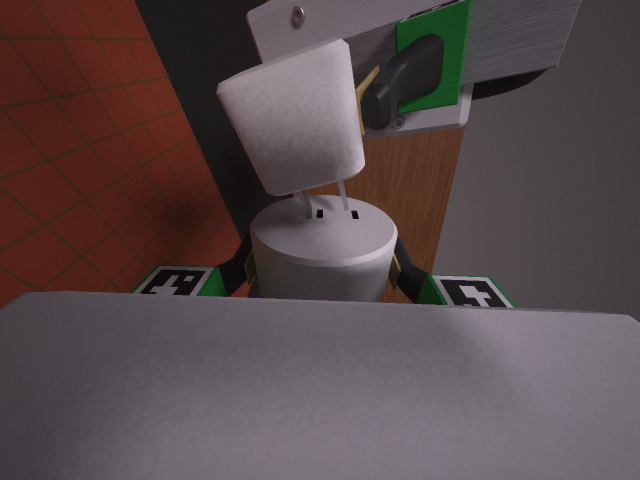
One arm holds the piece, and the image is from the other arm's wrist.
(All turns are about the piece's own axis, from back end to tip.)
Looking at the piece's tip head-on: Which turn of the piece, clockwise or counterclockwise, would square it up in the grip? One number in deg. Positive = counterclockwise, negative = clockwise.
23
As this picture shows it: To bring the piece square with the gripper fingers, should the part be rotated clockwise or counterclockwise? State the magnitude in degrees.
clockwise, 23°
